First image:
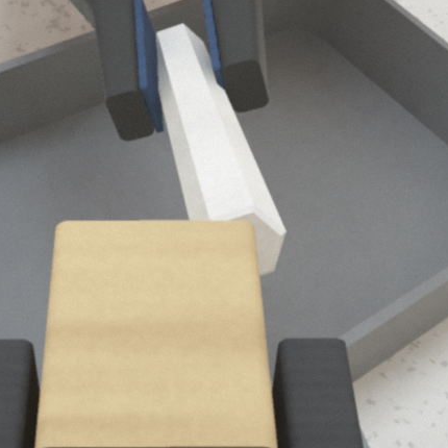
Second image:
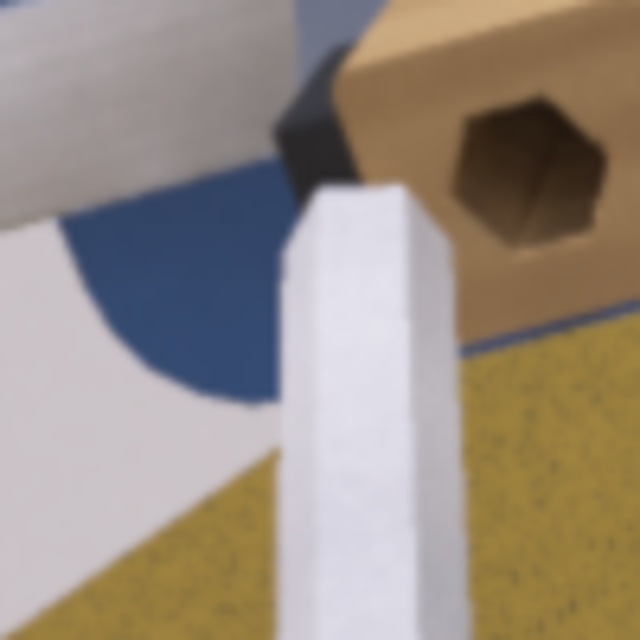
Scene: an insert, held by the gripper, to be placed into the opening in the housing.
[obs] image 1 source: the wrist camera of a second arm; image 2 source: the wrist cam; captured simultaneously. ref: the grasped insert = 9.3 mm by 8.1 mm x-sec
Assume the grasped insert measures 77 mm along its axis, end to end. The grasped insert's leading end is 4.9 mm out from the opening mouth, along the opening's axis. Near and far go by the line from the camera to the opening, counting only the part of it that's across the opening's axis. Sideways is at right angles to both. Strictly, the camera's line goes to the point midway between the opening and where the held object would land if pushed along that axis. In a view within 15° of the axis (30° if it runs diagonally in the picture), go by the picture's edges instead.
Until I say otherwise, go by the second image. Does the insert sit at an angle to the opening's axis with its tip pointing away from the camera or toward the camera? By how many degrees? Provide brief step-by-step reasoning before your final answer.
Tip at (367, 242)
30 mm back along its center line: (373, 602)
If it were straight, that would be at (254, 442)
The difference has a component of 105.9 px away from the camera
At about 18.61 px/mm, that's 105.9 / 18.61 = 5.7 mm
Its back end leans asin(5.7 / 30) = 11° that way, so its tip points toward the camera
Final answer: toward, 11 deg
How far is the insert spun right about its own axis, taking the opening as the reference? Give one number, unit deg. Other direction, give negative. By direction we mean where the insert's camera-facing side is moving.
17
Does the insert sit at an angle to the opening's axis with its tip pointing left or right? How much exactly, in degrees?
left, 16 deg
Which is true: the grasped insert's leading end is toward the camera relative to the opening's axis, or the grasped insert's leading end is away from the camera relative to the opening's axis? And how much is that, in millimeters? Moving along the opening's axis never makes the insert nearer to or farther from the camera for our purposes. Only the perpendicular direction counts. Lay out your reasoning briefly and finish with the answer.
The second image: tip at (367, 242), opening at (529, 177)
The first image: tip at (242, 247), opening at (155, 283)
Let g be the gap along the axis, d the offset away from the second image's camera, and s the offset to the right in the second image
s ≈ -6.4 mm
In the second image it looks 7.1 mm out along the axis: 0.32 g + 0.95 d + 0.05 s = 7.1
In the first image it looks 3.6 mm out along the axis: 0.74 g - 0.48 d - 0.48 s = 3.6
Solving: g = 4.7 mm, d = 6.2 mm
Final answer: away, 6.2 mm
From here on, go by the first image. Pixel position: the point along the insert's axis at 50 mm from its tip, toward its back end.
(193, 98)
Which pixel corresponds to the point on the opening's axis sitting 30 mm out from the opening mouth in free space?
(154, 97)
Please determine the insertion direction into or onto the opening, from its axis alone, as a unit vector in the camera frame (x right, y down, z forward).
[0.00, 0.72, -0.69]
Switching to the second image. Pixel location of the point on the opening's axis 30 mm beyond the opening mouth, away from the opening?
(448, 360)
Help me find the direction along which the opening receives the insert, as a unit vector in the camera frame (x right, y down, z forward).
[0.04, -0.47, 0.88]
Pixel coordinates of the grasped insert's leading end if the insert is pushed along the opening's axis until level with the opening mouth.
(382, 216)
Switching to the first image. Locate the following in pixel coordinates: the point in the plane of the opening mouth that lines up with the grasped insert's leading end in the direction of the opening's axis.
(246, 282)
